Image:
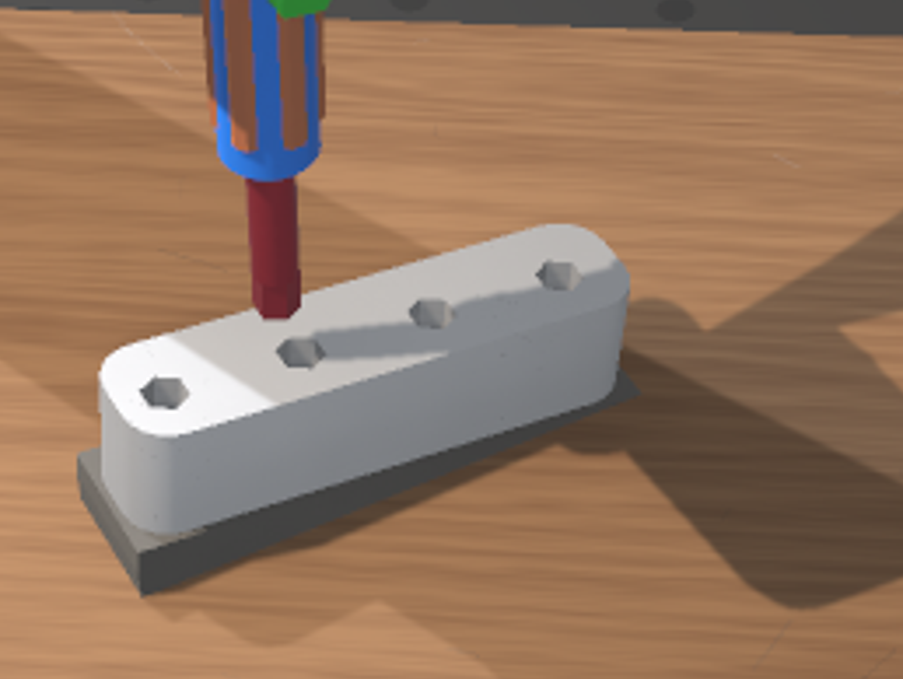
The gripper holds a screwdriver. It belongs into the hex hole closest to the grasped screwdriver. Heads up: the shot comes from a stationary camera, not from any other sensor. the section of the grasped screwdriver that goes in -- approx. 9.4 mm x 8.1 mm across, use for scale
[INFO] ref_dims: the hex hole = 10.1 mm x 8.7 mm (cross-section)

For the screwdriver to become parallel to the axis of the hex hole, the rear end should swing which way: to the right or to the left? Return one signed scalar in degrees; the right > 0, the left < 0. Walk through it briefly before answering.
Tip at (277, 307)
50 mm back along its center line: (267, 106)
If it were straight, that would be at (286, 94)
The difference has a component of 18.6 px to the left
At about 5.59 px/mm, that's 18.6 / 5.59 = 3.3 mm
Its rear end leans asin(3.3 / 50) = 4° that way, so its tip points to the right
Final answer: 4
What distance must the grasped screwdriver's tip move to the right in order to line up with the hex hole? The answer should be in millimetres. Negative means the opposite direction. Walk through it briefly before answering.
Tip at (277, 307), hex hole at (300, 352)
Gap along the axis ≈ 11.6 mm
Pushed straight in, it lands at (275, 352)
Its miss has a component of 25.5 px to the left
Scale that way ≈ 5.12 px/mm
Offset = 25.5 / 5.12 = 5.0 mm
Final answer: 5.0
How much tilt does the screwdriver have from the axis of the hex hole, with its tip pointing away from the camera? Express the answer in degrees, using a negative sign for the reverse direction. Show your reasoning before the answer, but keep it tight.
Tip at (277, 307)
50 mm back along its center line: (267, 106)
If it were straight, that would be at (286, 94)
The difference has a component of 12.3 px nearer to the camera
At about 3.4 px/mm, that's 12.3 / 3.4 = 3.6 mm
Its rear end leans asin(3.6 / 50) = 4° that way, so its tip points further from the camera
Final answer: 4
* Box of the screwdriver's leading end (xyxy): [257, 294, 297, 320]
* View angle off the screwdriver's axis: 45 degrees
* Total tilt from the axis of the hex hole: 6 degrees
